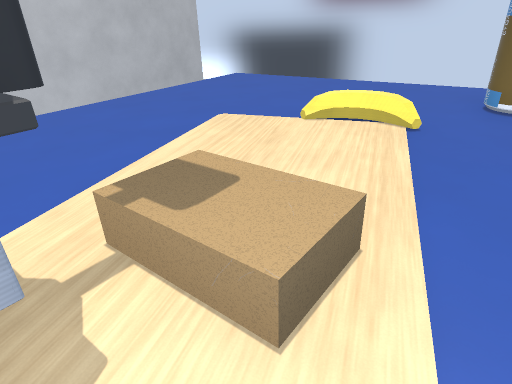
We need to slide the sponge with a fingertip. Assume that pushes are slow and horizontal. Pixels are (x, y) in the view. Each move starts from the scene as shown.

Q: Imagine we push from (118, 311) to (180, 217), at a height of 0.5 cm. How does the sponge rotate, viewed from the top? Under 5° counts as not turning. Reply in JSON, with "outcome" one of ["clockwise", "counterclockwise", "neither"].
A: {"outcome": "clockwise"}

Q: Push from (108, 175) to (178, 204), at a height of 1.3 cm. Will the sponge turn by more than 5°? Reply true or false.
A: false

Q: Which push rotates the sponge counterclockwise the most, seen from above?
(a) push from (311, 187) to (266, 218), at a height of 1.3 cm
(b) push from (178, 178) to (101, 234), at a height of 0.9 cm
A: (b)

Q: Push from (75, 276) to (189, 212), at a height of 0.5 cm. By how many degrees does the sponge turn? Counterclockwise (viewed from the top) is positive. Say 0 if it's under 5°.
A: -30

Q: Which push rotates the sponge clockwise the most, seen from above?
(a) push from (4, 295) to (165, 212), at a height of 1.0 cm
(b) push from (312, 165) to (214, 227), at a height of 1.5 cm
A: (a)

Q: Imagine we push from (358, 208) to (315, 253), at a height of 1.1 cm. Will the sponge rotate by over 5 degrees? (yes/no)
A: yes

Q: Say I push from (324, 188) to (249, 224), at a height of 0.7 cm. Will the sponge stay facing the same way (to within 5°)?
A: Yes

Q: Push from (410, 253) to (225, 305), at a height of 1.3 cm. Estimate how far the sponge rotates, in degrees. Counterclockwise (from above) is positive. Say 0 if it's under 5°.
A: -24

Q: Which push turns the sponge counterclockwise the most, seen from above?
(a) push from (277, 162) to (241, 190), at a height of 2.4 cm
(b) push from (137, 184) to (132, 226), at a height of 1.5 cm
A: (b)

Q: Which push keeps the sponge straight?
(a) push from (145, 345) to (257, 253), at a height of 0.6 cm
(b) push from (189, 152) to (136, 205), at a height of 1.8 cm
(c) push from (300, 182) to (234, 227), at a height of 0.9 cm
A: (c)
